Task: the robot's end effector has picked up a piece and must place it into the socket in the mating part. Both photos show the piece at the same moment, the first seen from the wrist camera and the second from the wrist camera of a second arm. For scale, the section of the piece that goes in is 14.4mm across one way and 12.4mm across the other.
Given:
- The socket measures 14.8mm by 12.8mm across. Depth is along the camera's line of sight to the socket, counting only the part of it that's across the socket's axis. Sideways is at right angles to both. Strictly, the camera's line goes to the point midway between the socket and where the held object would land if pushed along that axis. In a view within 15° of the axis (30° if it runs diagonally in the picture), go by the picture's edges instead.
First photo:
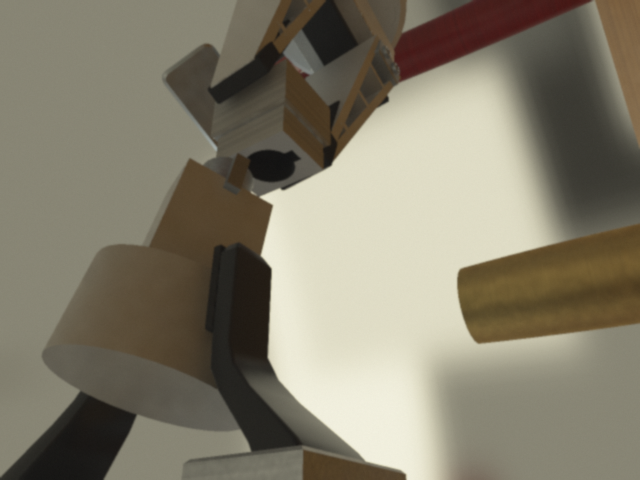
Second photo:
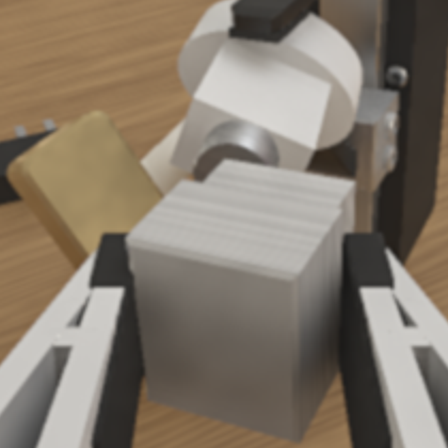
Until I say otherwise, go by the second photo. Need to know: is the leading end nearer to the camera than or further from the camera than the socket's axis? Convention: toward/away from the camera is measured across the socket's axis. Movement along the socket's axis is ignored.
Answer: Further

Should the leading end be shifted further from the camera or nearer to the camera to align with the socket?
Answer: Nearer

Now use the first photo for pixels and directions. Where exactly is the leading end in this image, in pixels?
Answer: (227, 177)

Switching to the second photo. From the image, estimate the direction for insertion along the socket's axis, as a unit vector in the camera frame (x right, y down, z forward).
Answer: [-0.41, 0.54, -0.74]

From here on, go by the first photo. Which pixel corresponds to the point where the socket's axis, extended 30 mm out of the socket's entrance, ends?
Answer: (264, 267)

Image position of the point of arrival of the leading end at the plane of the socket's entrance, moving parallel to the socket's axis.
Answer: (232, 135)

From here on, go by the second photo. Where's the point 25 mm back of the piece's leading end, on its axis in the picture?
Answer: (258, 111)

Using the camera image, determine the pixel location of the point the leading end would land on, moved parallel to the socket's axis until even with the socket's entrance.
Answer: (193, 220)

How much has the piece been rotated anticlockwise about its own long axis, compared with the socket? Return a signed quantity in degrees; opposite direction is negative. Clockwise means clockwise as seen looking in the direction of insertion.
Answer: 23

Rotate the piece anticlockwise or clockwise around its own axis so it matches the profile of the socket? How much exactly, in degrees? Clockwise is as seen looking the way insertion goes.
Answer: 23° clockwise

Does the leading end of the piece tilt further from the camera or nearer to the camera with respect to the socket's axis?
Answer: Nearer

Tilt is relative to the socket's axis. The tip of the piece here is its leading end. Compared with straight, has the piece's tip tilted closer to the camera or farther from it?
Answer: Closer to the camera.

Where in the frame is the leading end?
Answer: (231, 178)

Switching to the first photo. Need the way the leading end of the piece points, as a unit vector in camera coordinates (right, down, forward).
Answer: [0.10, -0.71, 0.69]

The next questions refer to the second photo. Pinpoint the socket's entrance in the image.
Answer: (289, 241)

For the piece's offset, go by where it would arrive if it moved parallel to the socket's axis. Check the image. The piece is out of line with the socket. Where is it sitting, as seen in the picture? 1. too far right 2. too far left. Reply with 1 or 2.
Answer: 2

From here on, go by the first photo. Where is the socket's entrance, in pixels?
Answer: (269, 166)

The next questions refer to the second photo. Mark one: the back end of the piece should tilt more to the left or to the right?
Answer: right

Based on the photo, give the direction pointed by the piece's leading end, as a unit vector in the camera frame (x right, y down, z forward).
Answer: [-0.18, 0.55, -0.82]
